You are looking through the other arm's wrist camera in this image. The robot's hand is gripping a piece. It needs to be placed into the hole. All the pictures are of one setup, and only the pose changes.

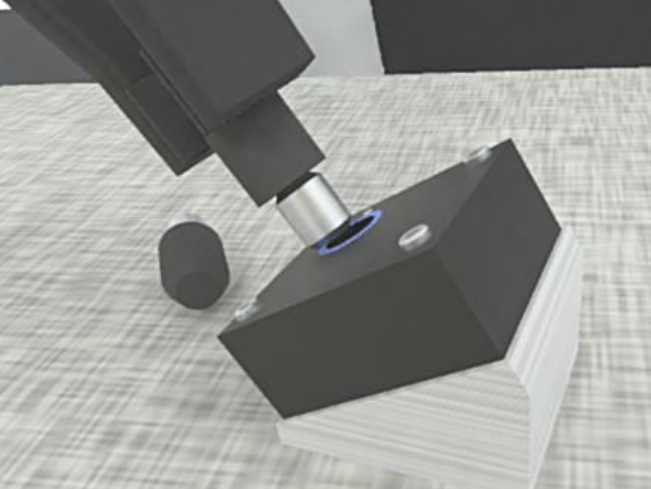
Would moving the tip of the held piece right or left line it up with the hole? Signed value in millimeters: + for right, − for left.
3.4
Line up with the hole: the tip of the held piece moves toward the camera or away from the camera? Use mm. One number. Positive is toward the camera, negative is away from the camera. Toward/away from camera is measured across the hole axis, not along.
2.2
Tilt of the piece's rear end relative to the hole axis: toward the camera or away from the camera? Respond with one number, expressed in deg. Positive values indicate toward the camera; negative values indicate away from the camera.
-6
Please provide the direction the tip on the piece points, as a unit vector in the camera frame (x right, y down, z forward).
[0.58, 0.78, 0.23]

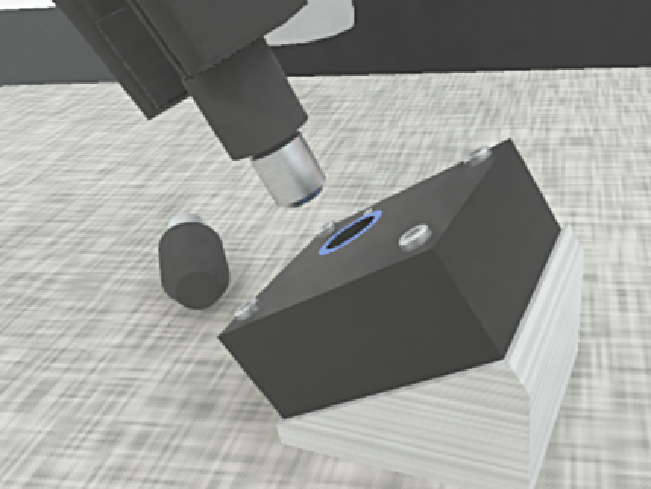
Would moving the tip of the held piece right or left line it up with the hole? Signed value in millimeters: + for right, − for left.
3.6
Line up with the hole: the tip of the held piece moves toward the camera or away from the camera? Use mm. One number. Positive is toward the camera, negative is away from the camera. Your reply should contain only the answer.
3.2
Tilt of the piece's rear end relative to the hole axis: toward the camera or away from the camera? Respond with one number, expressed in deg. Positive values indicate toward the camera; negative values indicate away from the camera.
9
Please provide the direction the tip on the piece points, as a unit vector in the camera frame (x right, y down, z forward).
[0.42, 0.78, 0.47]

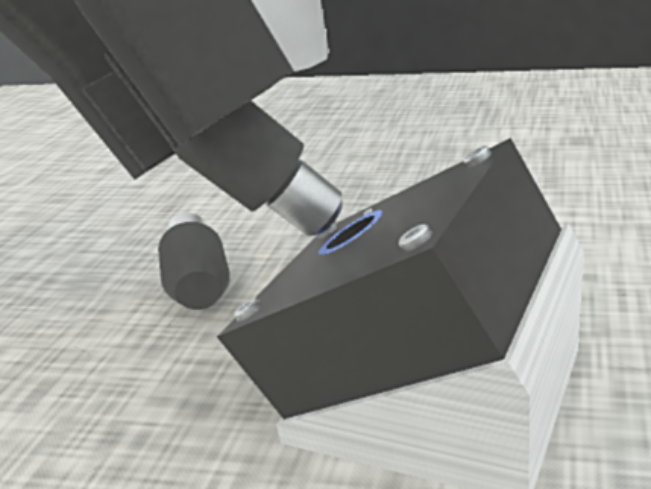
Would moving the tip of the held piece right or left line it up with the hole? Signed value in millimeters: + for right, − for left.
1.9
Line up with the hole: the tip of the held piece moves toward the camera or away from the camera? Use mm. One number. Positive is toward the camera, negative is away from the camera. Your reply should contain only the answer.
3.4
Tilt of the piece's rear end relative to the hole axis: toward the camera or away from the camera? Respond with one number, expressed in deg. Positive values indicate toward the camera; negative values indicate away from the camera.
8
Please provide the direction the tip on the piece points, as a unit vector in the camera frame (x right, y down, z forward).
[0.71, 0.54, 0.45]

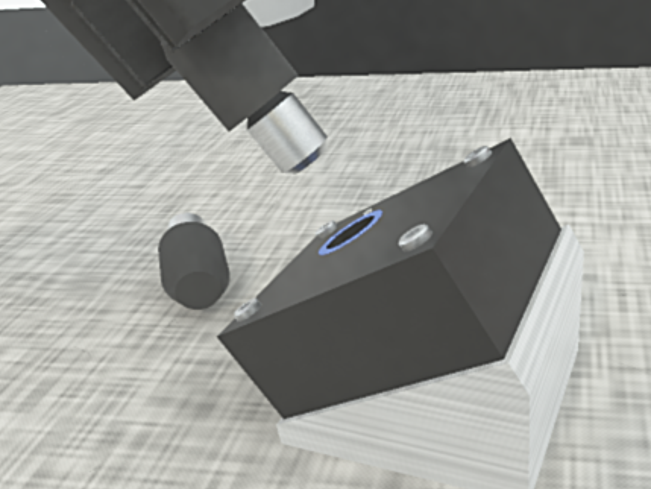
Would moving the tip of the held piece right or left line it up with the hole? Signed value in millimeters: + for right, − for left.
-1.4
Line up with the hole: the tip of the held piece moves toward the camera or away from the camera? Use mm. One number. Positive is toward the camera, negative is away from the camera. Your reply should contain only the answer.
0.7
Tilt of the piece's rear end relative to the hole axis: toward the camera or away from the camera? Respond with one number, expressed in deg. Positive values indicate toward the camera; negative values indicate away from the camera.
2
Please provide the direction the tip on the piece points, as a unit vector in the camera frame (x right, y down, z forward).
[0.59, 0.72, 0.37]

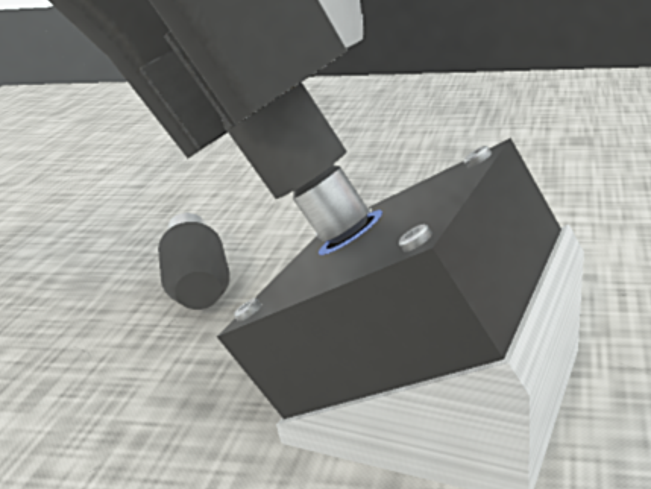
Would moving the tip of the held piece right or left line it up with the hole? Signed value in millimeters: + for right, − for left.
0.0
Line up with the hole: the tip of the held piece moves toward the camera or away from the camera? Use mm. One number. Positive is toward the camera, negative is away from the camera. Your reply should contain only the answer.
0.0
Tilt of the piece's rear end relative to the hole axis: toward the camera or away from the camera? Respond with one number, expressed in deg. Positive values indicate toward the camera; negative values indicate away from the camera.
0
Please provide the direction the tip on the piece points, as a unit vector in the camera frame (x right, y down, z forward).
[0.52, 0.79, 0.33]

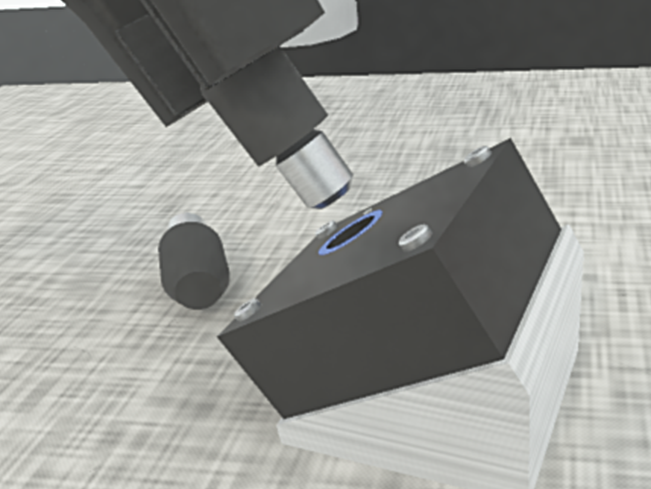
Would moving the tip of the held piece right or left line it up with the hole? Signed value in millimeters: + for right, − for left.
-1.5
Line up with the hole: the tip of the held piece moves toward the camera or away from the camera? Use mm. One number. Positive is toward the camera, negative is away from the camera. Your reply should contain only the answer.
1.0
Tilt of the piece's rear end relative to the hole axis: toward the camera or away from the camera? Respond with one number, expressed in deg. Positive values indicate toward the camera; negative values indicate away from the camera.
1
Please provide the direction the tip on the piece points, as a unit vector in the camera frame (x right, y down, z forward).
[0.55, 0.76, 0.36]

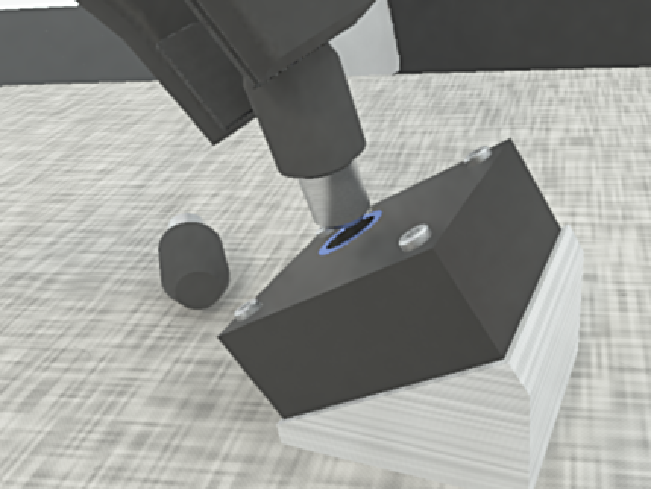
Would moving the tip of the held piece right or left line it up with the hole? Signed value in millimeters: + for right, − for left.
-0.6
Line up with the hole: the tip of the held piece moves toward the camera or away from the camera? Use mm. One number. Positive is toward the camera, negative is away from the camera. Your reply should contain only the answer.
-4.7
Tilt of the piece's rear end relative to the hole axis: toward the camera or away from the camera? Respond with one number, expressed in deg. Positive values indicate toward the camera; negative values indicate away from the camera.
18
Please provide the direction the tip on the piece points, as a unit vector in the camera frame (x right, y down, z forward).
[0.23, 0.78, 0.58]
